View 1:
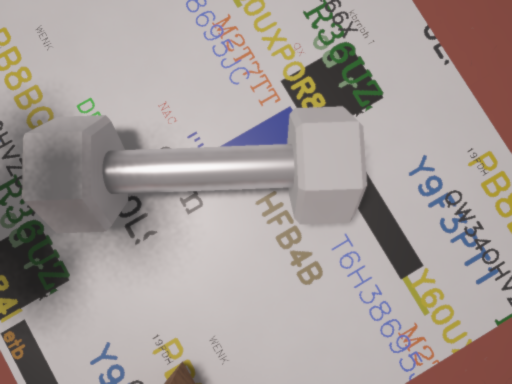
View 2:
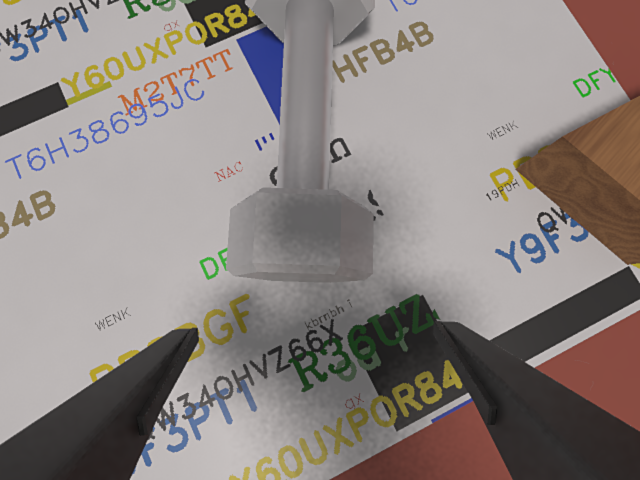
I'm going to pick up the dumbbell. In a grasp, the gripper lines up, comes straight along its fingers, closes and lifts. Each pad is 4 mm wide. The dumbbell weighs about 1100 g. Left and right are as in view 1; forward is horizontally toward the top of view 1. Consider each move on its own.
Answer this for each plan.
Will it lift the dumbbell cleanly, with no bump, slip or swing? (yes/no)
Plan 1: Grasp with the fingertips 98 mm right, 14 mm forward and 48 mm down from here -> no
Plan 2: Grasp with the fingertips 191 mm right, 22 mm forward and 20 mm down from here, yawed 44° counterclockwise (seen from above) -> no
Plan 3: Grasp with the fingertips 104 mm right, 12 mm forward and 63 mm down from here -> yes
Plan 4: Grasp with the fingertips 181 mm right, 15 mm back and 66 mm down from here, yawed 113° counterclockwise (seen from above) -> no
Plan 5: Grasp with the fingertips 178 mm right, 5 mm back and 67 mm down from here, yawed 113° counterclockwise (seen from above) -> no
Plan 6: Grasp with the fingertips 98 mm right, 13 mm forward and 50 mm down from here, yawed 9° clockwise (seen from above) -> no
